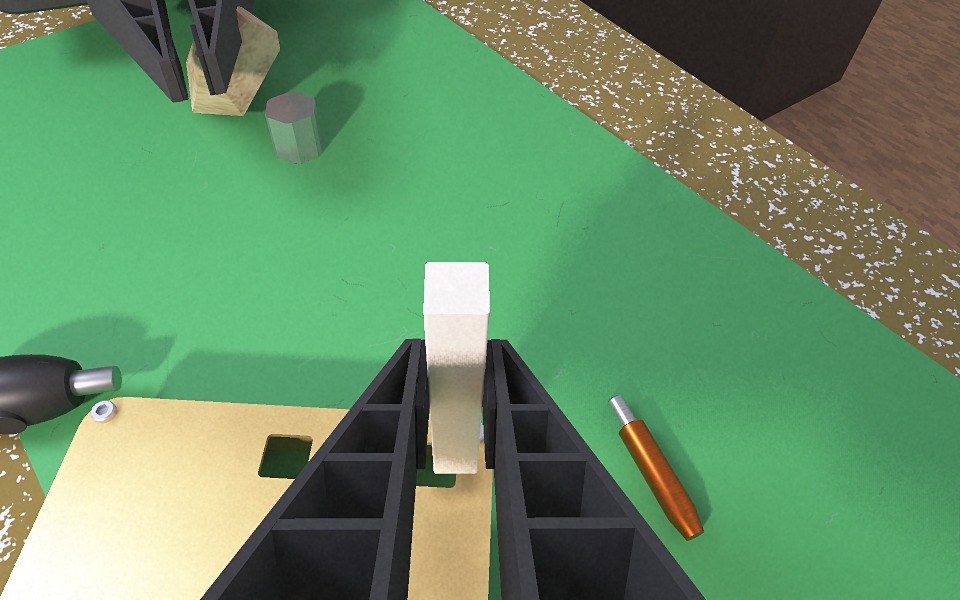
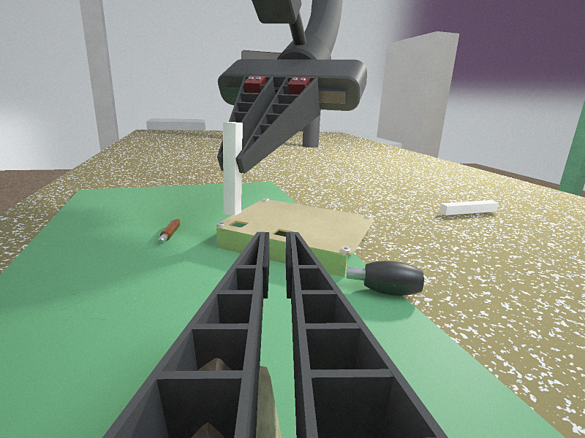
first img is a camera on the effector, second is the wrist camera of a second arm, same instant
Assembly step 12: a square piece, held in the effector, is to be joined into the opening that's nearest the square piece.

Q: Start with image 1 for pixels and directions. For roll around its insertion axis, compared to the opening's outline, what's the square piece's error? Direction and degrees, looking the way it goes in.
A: Counterclockwise 4°
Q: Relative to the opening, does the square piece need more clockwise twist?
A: Yes.
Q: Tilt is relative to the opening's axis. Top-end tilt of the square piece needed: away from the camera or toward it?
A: The top end needs tilting 3° away from the camera.
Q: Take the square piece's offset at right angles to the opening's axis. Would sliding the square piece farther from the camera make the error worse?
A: No
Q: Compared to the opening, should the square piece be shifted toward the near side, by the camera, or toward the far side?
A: Toward the far side, 1 mm.
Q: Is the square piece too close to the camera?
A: Yes.
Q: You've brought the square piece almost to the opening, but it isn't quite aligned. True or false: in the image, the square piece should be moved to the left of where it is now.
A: True
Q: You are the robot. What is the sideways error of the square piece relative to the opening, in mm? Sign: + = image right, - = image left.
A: +6 mm
